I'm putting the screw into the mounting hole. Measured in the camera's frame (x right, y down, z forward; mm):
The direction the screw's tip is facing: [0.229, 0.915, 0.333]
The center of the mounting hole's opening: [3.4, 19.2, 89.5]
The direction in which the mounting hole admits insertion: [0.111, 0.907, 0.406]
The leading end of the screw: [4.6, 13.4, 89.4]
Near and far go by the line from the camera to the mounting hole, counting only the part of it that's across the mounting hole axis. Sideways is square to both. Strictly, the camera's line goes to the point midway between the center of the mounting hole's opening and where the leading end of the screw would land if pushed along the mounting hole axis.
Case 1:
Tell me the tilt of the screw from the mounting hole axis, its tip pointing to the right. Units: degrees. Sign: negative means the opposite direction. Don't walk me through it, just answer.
+7

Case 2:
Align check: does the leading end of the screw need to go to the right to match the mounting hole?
no

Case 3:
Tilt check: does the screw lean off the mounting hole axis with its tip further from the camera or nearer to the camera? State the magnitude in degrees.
4 degrees nearer

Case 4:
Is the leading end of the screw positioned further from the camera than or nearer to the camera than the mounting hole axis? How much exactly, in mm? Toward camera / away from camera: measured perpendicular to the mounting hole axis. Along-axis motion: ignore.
2.2 mm further
